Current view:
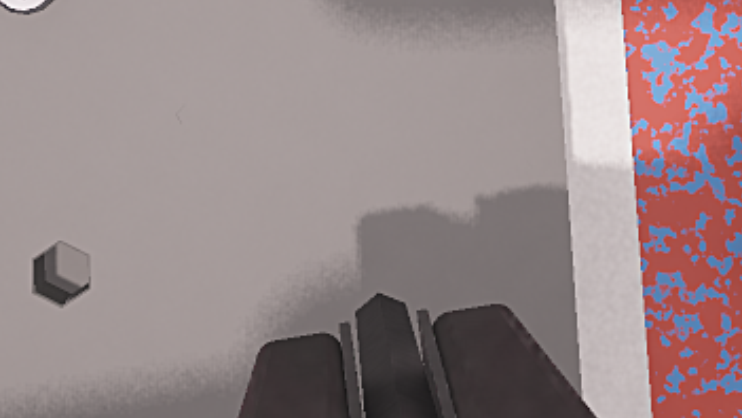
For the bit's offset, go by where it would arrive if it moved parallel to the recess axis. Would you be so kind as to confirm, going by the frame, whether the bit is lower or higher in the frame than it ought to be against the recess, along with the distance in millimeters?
Lower, 3.3 mm
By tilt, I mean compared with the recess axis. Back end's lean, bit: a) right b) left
b
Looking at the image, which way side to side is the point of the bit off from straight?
Right
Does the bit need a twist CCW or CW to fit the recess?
It needs a 5° twist CW.
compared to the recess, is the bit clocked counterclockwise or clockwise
counterclockwise
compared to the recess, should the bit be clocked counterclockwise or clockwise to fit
clockwise
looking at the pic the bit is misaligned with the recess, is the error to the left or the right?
to the right
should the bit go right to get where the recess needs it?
no
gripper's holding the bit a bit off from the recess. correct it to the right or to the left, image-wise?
to the left
